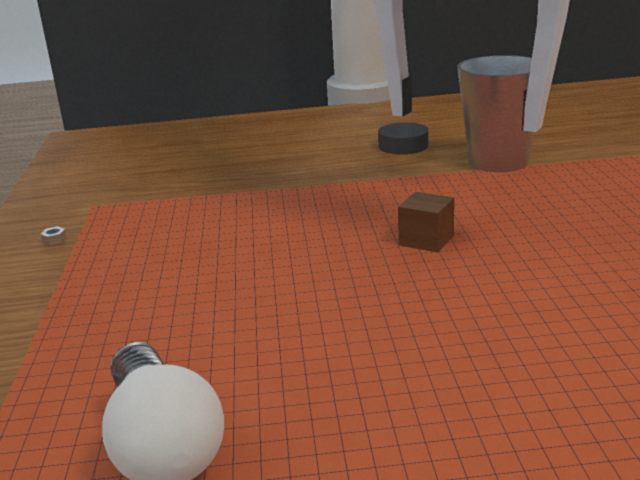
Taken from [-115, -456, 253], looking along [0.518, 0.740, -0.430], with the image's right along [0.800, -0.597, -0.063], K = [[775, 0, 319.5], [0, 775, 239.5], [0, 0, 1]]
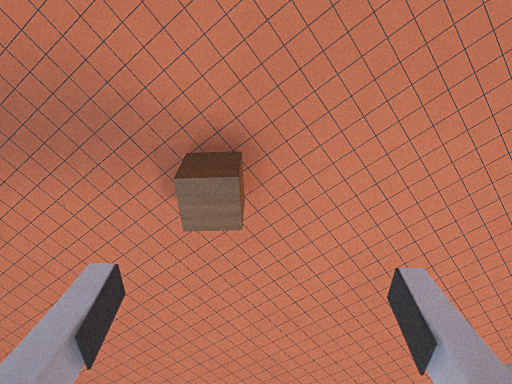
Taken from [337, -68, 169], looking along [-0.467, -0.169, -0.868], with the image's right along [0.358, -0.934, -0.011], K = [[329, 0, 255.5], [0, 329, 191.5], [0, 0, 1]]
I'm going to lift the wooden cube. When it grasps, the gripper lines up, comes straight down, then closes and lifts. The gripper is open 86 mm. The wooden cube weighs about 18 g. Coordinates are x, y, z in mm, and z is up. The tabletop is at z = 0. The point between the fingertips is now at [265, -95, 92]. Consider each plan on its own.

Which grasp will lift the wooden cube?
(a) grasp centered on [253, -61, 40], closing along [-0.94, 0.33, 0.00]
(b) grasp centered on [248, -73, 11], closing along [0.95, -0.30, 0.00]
(b)

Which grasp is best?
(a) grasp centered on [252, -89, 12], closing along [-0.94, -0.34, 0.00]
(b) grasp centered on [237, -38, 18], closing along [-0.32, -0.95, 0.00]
(a)

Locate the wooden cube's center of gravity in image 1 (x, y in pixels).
[426, 221]

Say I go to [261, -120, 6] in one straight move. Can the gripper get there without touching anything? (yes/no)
no

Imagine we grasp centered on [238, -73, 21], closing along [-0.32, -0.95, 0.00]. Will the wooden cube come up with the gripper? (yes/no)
no

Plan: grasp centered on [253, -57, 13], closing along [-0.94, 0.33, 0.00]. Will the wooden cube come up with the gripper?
No

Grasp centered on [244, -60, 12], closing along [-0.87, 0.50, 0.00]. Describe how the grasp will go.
It slips out as the fingers close.

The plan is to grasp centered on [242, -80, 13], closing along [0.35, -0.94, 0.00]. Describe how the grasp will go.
It's held firmly, and lifts cleanly.

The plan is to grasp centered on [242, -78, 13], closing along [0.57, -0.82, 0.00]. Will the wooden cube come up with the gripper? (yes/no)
yes

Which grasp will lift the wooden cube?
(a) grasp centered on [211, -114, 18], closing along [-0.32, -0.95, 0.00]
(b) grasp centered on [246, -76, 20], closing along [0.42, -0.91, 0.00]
(b)

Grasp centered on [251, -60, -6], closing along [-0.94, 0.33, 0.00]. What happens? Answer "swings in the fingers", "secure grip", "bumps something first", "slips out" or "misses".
bumps something first

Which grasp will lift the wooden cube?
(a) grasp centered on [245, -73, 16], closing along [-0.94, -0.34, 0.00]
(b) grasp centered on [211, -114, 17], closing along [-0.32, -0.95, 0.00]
(a)

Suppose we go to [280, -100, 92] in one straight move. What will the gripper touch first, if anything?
Nothing

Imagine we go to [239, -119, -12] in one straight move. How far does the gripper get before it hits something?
About 65 mm
